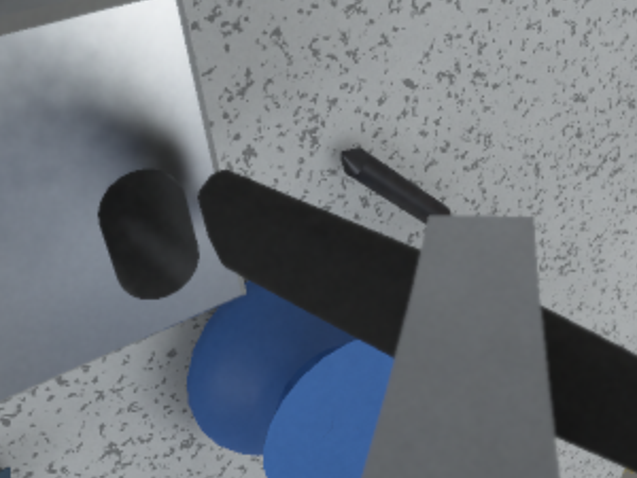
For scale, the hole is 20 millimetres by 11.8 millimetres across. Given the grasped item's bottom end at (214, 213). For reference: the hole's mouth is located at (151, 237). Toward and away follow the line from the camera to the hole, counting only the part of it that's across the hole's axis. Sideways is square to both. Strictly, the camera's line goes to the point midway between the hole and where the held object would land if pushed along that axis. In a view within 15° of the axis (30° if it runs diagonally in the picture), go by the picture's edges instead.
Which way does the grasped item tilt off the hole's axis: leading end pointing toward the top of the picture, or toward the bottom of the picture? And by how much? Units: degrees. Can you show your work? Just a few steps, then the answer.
Leading end at (214, 213)
50 mm back along its center line: (483, 342)
If it were straight, that would be at (448, 425)
The difference has a component of 81.3 px toward the top of the picture
At about 10.02 px/mm, that's 81.3 / 10.02 = 8.1 mm
Its tail end leans asin(8.1 / 50) = 9° that way, so its leading end points toward the bottom of the picture
So: 9° down
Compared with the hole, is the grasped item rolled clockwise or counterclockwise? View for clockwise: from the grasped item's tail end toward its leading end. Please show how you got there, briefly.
Across its leading end, its midline runs from (206, 184) to (221, 241)
Matched to the hole, that would run from (205, 185) to (222, 241)
So it's rolled about 2° clockwise
So: clockwise
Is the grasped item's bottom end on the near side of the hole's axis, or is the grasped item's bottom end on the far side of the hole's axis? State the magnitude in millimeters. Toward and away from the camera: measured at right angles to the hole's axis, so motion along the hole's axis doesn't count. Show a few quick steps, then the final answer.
Leading end at (214, 213), hole at (151, 237)
Gap along the axis ≈ 5.3 mm
Pushed straight in, it lands at (195, 196)
Its miss has a component of 1.0 px to the far side
Scale that way ≈ 6.41 px/mm
Offset = 1.0 / 6.41 = 0.2 mm
So: 0.2 mm to the far side
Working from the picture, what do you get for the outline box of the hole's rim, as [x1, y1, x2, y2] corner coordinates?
[98, 169, 199, 299]
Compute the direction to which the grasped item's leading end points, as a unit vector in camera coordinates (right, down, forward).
[-0.72, -0.34, 0.60]
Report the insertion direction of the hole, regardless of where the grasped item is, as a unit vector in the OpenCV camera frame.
[-0.65, -0.51, 0.57]
